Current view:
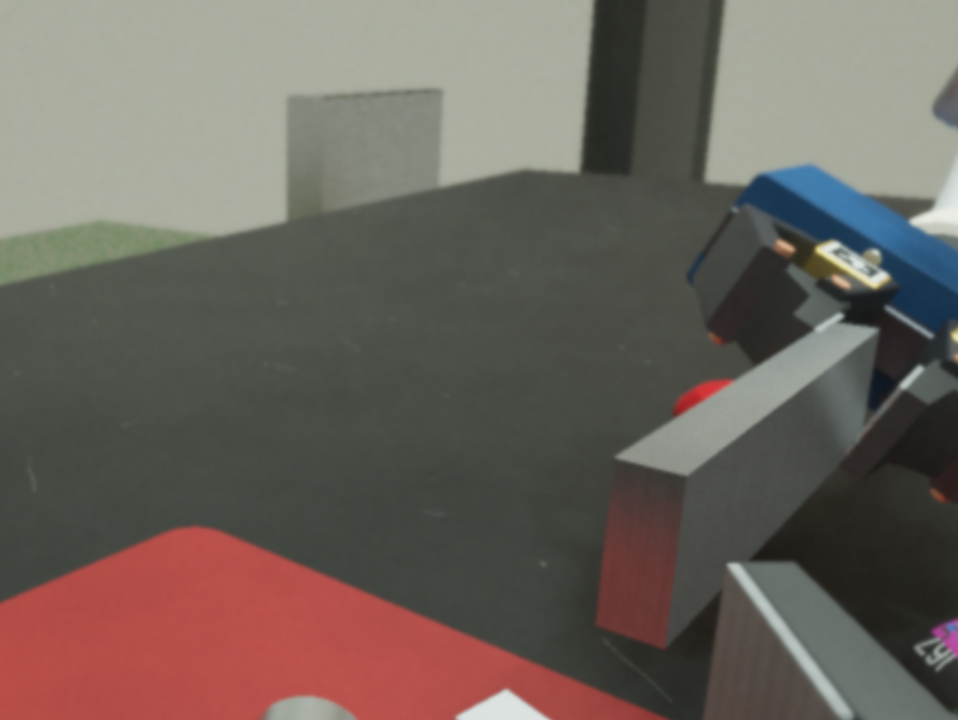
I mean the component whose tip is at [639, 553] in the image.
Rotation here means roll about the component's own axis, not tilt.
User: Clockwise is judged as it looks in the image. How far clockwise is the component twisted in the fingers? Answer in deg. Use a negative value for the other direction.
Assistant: -27.1

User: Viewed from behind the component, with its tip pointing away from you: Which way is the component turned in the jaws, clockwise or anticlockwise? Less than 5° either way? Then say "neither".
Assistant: clockwise

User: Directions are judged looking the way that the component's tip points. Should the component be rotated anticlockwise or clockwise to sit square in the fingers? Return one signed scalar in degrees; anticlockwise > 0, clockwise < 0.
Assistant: +27.1

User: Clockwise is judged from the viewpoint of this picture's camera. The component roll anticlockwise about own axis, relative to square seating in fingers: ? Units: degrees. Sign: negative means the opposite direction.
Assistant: +27.1

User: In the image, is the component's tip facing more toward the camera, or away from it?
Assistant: toward
